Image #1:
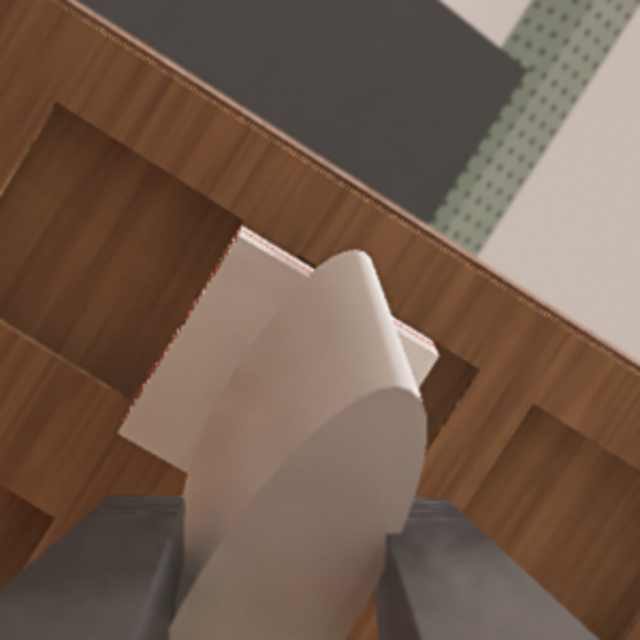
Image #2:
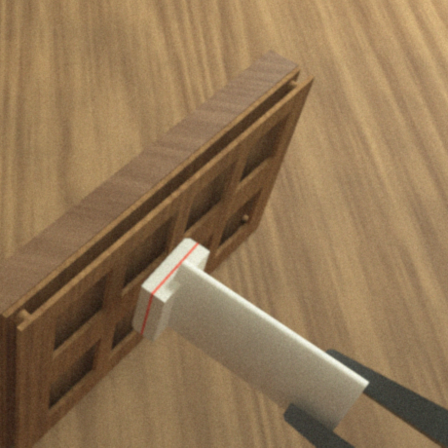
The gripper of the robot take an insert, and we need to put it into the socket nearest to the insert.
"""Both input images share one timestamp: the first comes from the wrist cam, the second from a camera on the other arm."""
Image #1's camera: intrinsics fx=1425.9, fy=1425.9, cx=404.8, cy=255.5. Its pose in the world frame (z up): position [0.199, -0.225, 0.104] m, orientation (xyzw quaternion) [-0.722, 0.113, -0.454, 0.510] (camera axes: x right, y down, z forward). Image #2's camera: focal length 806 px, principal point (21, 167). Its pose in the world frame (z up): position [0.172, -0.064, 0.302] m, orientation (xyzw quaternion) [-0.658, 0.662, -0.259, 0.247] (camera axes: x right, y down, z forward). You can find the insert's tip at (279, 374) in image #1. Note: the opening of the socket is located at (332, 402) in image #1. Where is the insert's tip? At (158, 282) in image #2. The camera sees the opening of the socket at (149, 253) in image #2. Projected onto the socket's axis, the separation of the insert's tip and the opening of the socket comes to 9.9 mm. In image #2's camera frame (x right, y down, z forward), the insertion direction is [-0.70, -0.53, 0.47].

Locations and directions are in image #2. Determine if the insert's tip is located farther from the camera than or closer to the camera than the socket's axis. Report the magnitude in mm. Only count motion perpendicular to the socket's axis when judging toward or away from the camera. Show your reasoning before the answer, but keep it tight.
Tip at (158, 282), socket at (149, 253)
Gap along the axis ≈ 9.9 mm
Pushed straight in, it lands at (135, 264)
Its miss has a component of 4.7 px closer to the camera
Scale that way ≈ 0.86 px/mm
Offset = 4.7 / 0.86 = 5.5 mm
Answer: 5.5 mm closer
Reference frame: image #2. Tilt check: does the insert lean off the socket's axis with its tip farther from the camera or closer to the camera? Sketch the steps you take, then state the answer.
If it were straight, the insert would be seen about 75° from end-on
It's seen about 78° from end-on
Its back end leans 78 - 75 = 3° farther from the camera, so its tip points closer to the camera
Answer: closer
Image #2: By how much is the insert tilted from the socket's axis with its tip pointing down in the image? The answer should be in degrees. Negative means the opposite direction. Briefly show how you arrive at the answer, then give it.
Tip at (158, 282)
50 mm back along its center line: (289, 372)
If it were straight, that would be at (284, 378)
The difference has a component of 7.7 px up in the image
At about 3.21 px/mm, that's 7.7 / 3.21 = 2.4 mm
Its back end leans asin(2.4 / 50) = 3° that way, so its tip points down in the image
Answer: +3
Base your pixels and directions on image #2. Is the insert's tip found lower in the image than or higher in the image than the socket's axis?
lower
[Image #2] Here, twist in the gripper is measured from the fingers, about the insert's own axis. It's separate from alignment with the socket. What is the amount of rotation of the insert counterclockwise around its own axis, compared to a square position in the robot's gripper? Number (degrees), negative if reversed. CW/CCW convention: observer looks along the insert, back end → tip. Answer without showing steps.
-30
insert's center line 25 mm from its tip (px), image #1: (277, 433)
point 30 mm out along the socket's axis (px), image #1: (326, 460)
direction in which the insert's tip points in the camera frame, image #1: [-0.08, -0.15, 0.98]
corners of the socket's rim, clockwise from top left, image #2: (129, 253), (179, 208), (168, 254), (120, 298)
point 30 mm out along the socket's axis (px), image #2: (220, 306)
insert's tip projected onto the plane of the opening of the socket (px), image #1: (283, 360)
